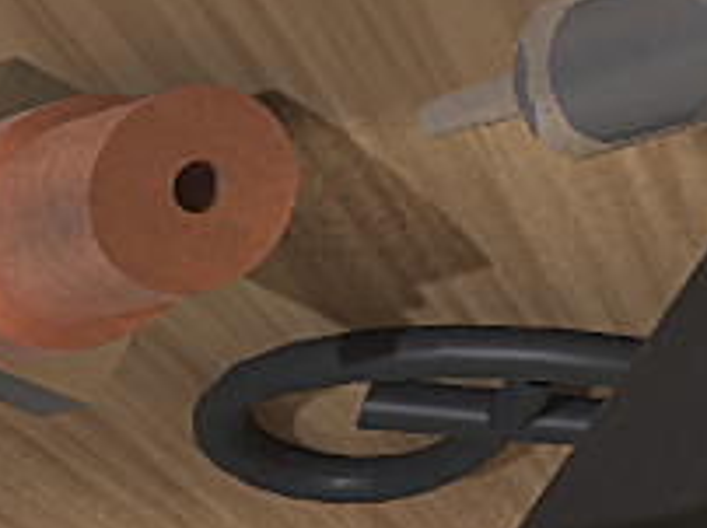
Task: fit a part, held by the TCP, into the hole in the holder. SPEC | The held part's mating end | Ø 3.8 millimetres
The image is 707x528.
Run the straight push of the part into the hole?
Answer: Yes. It's lined up and straight, so slide it straight in.

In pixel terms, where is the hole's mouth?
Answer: [200, 186]

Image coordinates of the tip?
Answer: [434, 118]

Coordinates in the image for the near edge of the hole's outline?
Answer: [173, 194]

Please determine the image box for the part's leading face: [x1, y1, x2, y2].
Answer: [417, 99, 450, 137]

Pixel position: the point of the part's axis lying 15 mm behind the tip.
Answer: [588, 73]

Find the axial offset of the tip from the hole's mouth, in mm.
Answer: 24.8

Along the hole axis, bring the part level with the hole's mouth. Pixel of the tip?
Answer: [200, 186]

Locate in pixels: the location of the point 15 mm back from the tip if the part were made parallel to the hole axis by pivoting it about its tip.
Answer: [588, 73]
